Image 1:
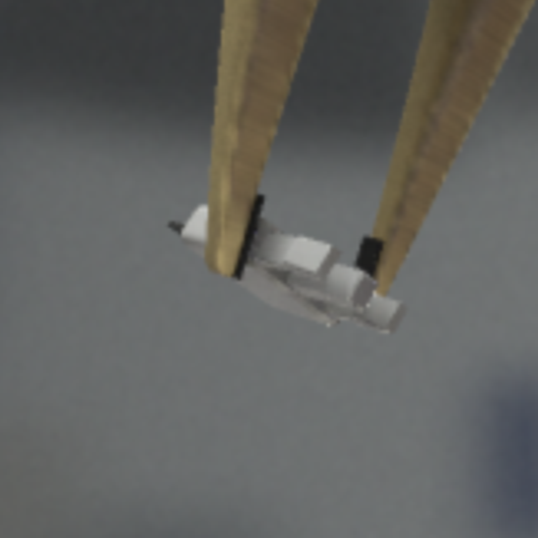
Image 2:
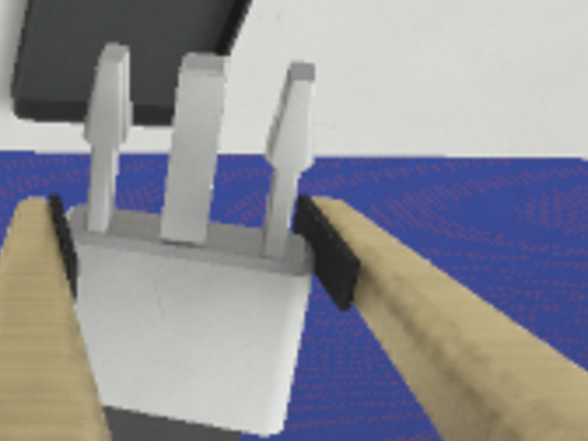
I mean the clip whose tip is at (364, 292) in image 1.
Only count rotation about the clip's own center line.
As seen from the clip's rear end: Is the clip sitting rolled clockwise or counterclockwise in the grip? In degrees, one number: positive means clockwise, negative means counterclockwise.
-18.0

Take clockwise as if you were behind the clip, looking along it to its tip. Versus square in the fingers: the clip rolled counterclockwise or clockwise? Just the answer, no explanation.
Counterclockwise

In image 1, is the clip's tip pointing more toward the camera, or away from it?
Toward

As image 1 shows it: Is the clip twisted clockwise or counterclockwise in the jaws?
Clockwise
